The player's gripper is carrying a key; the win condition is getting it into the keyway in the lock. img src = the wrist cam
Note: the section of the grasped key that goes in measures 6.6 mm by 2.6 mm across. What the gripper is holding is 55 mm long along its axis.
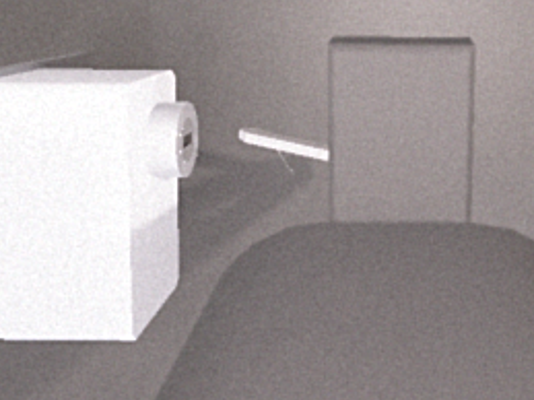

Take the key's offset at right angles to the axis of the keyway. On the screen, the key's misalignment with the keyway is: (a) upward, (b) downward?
(a) upward
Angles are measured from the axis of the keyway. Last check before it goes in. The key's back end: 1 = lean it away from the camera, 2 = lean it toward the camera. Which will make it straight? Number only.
1
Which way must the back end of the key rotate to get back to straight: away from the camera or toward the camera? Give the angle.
Away from the camera, 10°
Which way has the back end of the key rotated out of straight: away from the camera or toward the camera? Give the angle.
Toward the camera, 10°
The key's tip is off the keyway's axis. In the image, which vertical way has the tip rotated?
Up
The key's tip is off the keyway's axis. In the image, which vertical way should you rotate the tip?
Down
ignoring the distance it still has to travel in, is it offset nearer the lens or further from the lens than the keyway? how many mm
further from the lens, 4 mm
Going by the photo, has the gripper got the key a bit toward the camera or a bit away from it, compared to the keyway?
A bit away from the camera, 4 mm.
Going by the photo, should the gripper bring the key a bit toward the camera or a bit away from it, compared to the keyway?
A bit toward the camera, 4 mm.
